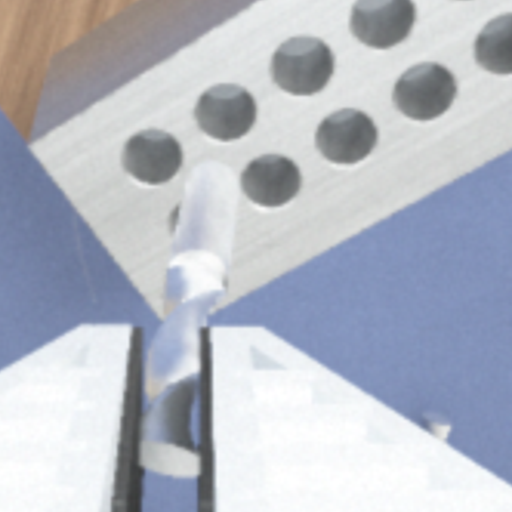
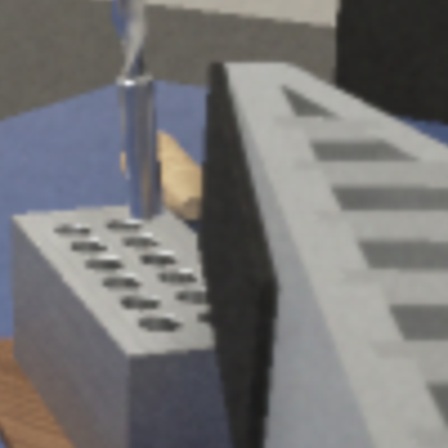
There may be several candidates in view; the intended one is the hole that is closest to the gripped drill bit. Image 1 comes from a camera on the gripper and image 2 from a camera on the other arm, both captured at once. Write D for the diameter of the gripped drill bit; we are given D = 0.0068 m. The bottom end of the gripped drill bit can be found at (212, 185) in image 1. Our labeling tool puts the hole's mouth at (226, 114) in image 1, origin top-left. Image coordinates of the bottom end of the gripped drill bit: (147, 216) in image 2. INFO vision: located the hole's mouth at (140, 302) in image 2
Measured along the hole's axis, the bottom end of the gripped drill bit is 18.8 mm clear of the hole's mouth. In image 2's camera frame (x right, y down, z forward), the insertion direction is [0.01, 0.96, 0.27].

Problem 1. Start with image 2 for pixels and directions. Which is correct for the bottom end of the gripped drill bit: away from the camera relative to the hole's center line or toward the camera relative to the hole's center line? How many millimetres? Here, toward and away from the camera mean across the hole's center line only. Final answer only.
Toward, 2.4 mm
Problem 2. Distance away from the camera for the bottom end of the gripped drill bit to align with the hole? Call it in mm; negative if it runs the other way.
2.4
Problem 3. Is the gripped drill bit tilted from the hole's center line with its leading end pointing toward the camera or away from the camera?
Away
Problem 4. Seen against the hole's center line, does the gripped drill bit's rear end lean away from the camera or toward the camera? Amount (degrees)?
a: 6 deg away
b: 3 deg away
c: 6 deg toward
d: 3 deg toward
d
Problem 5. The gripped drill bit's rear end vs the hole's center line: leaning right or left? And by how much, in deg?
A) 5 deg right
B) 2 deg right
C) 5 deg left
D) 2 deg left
C
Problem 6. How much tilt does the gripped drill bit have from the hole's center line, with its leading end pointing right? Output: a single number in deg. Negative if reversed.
5
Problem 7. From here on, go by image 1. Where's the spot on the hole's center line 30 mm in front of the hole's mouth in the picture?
(230, 213)
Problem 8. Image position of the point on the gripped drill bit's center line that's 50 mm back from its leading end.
(180, 378)
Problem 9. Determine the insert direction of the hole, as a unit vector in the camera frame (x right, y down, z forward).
[0.01, -0.57, 0.82]
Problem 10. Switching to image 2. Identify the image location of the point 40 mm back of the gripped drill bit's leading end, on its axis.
(129, 18)
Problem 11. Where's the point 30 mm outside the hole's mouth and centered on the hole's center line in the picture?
(141, 158)
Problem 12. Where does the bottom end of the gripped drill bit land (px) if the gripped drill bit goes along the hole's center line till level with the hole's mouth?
(146, 306)
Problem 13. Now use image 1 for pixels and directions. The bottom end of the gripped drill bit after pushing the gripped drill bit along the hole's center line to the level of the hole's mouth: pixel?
(211, 126)
